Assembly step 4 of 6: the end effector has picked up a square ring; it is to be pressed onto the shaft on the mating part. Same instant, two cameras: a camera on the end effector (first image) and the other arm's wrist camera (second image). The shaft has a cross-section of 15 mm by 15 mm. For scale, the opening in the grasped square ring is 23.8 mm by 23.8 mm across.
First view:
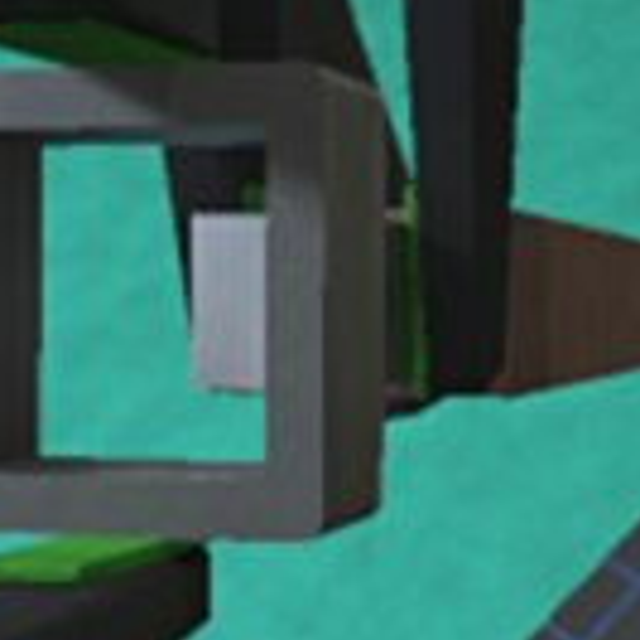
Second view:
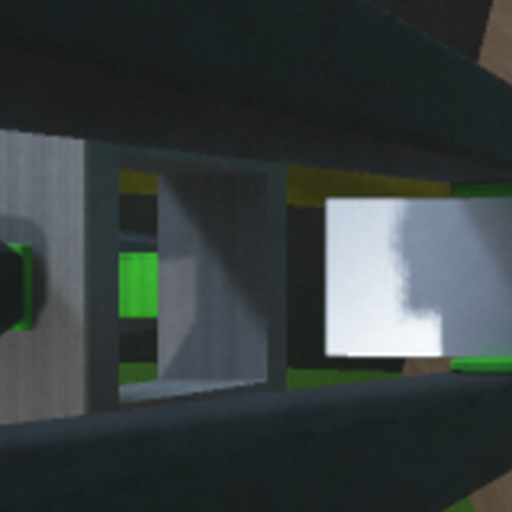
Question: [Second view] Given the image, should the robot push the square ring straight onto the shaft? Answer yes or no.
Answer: Yes. It's lined up and straight, so push it straight on.

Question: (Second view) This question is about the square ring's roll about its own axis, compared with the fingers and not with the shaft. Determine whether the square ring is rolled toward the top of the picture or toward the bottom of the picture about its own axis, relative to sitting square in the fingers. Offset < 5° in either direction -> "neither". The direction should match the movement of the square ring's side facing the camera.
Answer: neither

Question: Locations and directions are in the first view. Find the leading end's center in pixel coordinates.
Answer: (185, 302)

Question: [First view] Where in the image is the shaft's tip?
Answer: (274, 302)

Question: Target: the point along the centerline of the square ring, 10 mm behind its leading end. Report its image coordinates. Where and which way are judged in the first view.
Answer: (124, 301)

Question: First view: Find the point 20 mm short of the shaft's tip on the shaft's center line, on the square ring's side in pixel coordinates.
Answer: (173, 301)

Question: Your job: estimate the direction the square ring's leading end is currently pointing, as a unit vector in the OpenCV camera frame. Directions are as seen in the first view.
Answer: [0.20, 0.01, 0.98]

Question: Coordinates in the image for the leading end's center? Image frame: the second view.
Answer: (200, 277)

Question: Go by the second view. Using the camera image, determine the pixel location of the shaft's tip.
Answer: (365, 277)

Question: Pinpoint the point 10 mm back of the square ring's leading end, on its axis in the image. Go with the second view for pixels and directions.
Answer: (110, 277)

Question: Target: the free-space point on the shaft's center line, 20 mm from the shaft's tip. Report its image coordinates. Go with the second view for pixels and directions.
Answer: (181, 277)

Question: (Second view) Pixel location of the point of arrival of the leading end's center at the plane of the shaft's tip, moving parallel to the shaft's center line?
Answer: (365, 277)

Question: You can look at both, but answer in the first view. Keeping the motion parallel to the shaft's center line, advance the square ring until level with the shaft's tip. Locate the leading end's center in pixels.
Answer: (274, 302)
